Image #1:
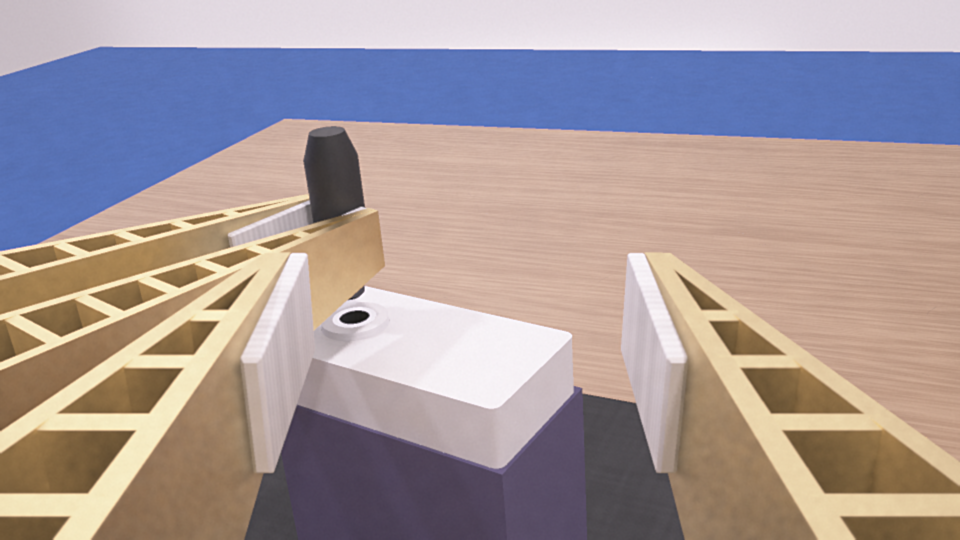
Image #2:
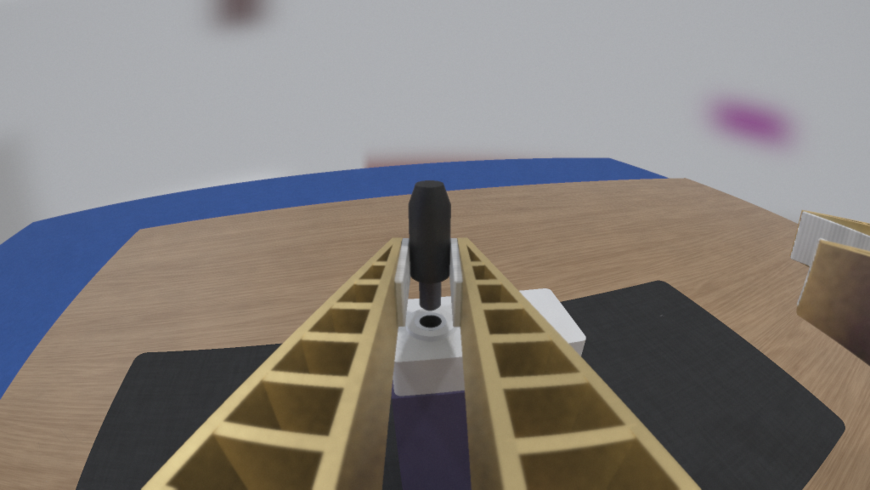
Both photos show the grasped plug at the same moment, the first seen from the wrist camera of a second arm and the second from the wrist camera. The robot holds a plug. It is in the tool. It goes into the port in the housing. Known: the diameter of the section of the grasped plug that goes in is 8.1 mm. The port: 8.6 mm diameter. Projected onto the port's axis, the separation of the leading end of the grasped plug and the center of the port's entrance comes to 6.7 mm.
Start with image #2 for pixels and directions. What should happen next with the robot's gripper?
It's lined up and straight, so slide it straight in.
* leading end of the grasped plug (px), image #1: [351, 295]
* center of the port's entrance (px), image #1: [354, 317]
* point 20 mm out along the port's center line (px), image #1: [344, 251]
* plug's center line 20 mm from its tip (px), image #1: [341, 228]
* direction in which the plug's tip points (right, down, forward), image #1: [0.07, 0.91, 0.42]
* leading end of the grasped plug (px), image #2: [430, 306]
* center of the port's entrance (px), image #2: [430, 321]
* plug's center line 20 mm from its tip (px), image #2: [429, 258]
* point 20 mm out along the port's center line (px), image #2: [430, 275]
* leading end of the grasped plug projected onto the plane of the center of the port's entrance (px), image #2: [430, 321]
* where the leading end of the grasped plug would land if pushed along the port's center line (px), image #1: [354, 317]
